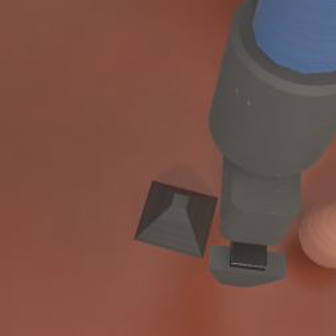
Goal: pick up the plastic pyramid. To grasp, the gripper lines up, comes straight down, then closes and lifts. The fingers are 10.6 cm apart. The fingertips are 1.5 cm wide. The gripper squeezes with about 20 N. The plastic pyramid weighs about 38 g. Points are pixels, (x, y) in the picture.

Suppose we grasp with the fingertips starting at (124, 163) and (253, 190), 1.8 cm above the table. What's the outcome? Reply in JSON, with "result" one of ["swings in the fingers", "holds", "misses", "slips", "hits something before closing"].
{"result": "misses"}
